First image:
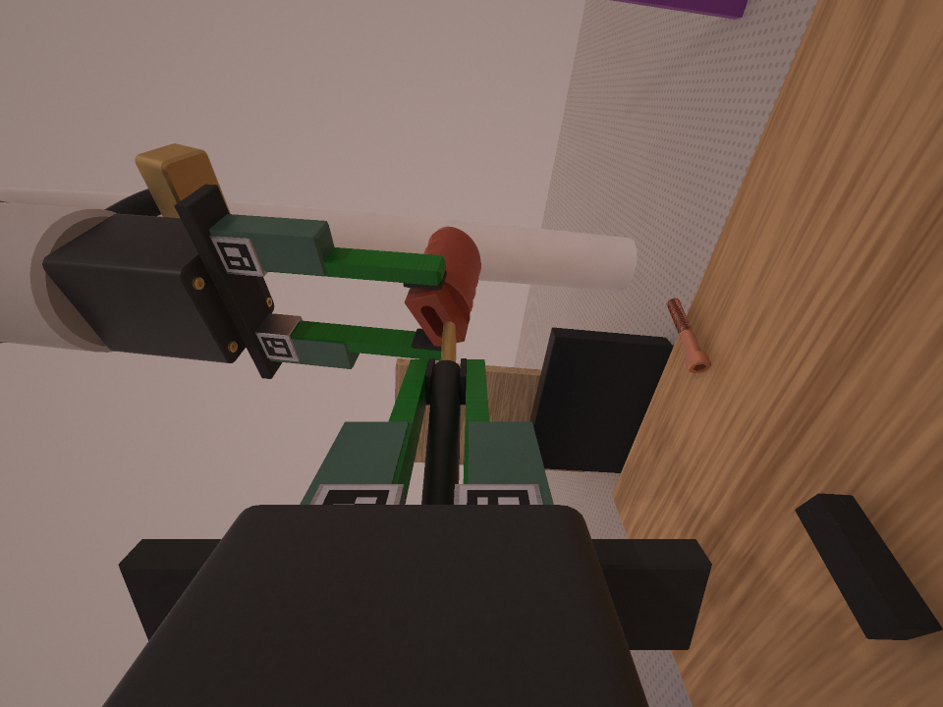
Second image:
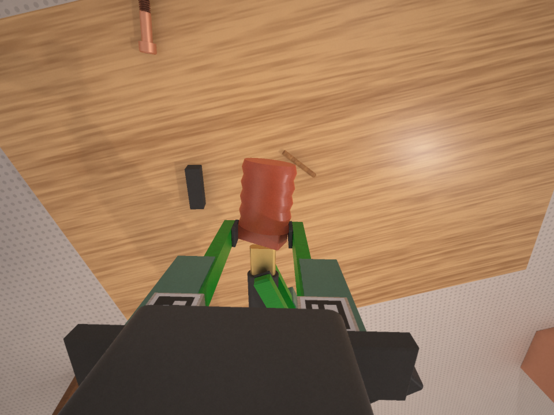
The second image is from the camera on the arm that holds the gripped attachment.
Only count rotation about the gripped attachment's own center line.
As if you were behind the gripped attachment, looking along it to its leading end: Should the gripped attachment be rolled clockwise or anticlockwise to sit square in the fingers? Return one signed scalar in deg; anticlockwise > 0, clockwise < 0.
23

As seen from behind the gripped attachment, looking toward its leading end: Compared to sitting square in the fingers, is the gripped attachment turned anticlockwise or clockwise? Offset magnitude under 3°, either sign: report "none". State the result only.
clockwise

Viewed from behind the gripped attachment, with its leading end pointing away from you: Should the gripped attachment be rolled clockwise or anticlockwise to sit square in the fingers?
anticlockwise

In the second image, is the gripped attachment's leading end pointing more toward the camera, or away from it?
away

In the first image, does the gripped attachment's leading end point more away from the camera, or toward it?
toward

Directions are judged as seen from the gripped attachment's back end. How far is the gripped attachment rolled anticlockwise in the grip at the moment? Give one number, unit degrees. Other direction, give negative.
-23
